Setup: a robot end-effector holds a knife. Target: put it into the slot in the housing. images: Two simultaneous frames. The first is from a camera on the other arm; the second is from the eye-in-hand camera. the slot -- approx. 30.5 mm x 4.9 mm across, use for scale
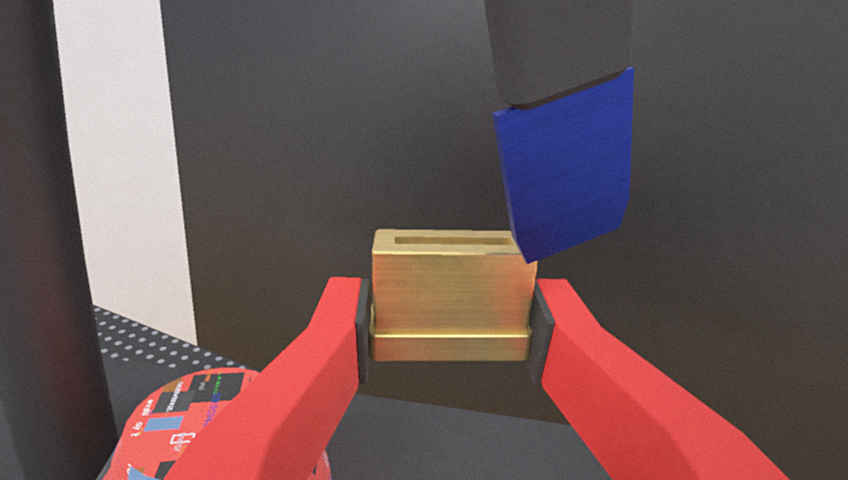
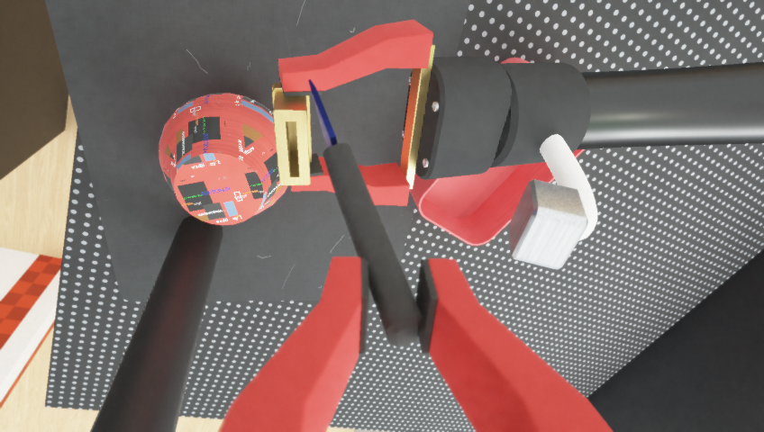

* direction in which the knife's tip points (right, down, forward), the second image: [-0.34, -0.79, 0.50]
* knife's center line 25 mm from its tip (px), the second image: (330, 141)
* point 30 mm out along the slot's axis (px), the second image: (292, 185)
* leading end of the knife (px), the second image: (315, 101)
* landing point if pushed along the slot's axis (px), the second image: (315, 98)
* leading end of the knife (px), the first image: (572, 244)
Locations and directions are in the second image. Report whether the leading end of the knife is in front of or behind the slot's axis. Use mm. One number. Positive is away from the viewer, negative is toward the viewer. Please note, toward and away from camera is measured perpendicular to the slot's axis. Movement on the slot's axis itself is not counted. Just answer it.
-27
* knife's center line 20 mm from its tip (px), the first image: (568, 168)
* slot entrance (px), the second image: (292, 150)
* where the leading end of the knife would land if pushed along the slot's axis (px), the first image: (569, 260)
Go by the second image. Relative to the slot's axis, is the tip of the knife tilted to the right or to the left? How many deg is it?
12° left
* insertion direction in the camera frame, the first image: [-0.03, 0.92, 0.38]
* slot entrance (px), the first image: (453, 240)
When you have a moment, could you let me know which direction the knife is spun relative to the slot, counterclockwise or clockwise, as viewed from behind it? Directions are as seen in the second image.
Counterclockwise
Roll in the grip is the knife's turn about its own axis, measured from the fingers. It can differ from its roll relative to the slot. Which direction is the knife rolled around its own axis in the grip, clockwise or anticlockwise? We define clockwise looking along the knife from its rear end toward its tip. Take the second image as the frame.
anticlockwise
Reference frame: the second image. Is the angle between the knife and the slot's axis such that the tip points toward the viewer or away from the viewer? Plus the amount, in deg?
16° toward
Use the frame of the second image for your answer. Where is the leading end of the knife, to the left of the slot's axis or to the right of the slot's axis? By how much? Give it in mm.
11 mm right
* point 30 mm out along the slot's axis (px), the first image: (460, 121)
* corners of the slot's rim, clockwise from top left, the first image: (394, 236), (509, 237), (514, 245), (394, 243)
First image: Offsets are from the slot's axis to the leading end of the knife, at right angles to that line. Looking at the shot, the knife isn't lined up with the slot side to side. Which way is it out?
Right
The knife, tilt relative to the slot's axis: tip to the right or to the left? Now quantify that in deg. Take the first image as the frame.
12° right
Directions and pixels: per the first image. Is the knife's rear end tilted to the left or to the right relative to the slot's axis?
left
